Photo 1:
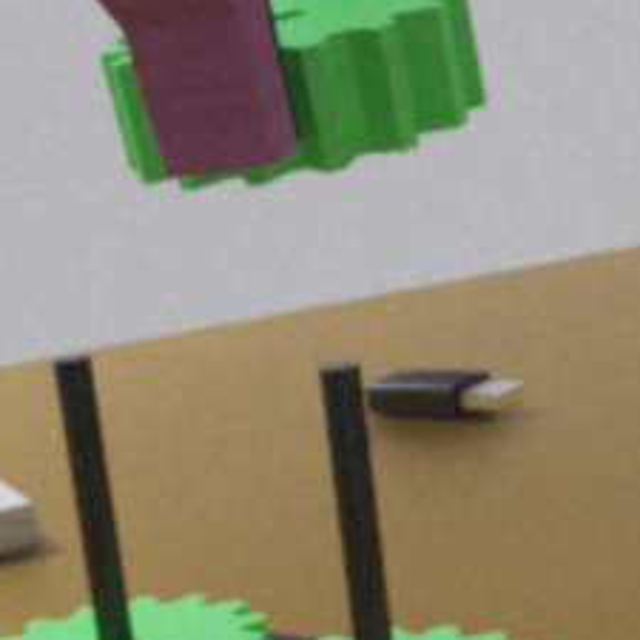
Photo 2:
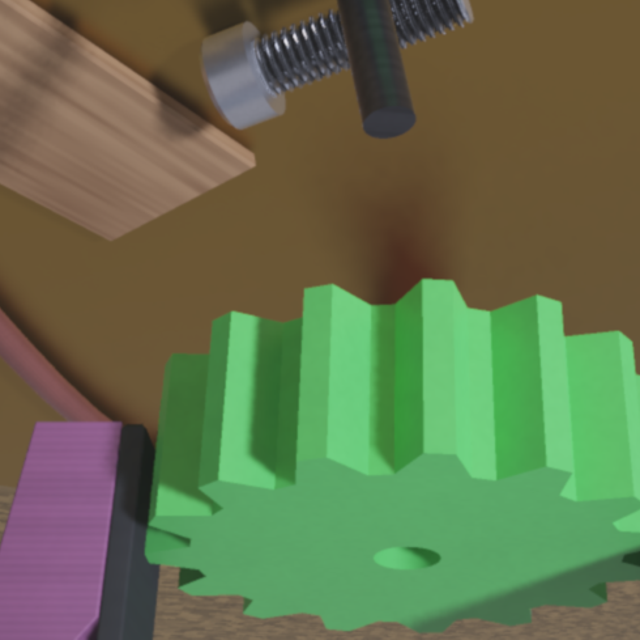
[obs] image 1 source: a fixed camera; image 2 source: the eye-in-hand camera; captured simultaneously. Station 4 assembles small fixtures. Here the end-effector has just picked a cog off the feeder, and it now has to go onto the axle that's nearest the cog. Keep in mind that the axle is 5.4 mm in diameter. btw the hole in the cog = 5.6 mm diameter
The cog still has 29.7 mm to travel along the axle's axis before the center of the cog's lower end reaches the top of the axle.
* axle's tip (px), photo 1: [339, 365]
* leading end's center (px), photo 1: [309, 131]
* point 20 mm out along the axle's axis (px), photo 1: [319, 208]
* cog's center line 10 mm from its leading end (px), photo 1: [291, 50]
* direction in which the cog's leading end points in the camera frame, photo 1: [0.17, 0.91, 0.39]
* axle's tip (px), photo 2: [389, 122]
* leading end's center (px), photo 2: [407, 405]
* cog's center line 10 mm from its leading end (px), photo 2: [407, 512]
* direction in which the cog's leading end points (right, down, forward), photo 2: [0.00, -0.86, 0.52]
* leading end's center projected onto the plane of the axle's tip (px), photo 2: [352, 135]
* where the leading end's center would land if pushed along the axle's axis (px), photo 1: [339, 371]
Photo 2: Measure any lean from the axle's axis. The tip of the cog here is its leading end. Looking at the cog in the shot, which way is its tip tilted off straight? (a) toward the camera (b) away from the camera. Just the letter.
b
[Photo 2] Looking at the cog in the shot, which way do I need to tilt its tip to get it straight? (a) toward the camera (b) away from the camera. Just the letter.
a
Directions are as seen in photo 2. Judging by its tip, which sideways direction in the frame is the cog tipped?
Right
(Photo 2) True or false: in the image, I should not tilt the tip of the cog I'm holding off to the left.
False
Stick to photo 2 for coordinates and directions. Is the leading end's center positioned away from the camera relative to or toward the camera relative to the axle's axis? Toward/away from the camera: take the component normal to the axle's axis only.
away
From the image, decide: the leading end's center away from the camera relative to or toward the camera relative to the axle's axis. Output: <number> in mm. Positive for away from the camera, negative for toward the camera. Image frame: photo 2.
0.8
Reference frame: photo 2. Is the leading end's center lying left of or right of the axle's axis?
left
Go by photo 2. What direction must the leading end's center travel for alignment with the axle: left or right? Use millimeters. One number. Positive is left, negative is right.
-3.9
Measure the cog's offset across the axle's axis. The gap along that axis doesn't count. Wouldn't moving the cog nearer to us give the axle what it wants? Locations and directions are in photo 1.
No
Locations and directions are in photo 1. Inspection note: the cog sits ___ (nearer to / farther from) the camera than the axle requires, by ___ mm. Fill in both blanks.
Nearer to, 4.0 mm
